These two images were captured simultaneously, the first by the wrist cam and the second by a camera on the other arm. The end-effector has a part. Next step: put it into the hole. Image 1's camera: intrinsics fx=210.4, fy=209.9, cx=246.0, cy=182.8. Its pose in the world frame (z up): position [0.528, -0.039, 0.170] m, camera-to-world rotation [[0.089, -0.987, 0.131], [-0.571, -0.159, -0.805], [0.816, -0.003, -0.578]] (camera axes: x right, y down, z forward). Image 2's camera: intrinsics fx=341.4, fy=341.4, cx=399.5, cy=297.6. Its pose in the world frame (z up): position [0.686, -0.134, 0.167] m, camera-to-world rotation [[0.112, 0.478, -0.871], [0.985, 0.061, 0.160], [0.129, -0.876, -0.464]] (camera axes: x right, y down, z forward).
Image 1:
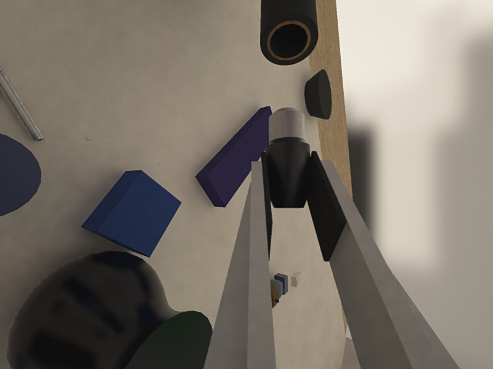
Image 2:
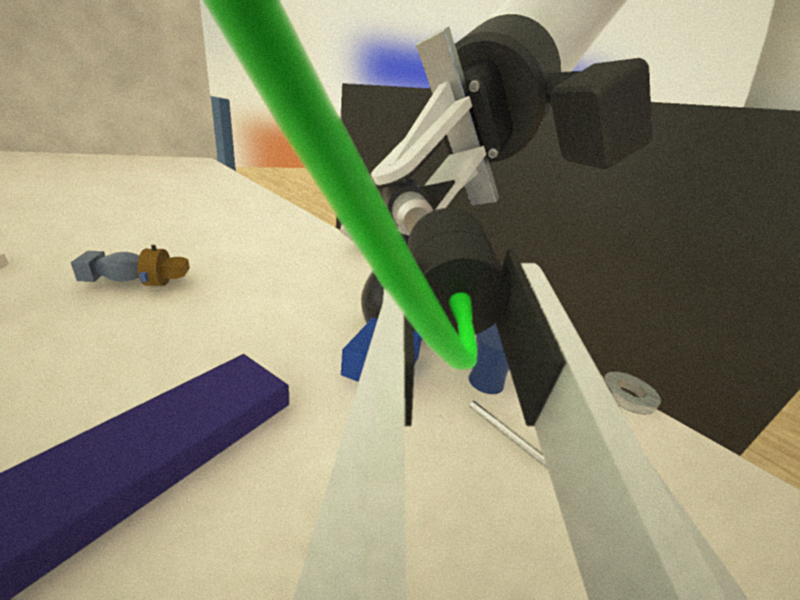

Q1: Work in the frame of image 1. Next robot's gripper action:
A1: Swing the part's rear end 10.9 degrees toward the viewer, pivoting on its tip. Move the part 1.5 mm to the right and 8.0 mm toward the viewer. Then push it straight in.
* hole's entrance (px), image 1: (288, 42)
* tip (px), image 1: (286, 112)
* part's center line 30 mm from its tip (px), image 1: (288, 189)
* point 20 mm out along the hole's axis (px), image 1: (289, 84)
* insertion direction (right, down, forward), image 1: [0.03, -0.96, 0.28]
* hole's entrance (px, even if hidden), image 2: (446, 244)
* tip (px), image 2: (416, 220)
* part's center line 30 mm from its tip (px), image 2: (401, 196)
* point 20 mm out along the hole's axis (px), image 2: (439, 217)
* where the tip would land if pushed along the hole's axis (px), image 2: (420, 255)
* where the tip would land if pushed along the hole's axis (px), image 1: (285, 59)

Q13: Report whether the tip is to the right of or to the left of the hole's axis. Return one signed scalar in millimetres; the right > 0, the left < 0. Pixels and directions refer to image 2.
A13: -7.9
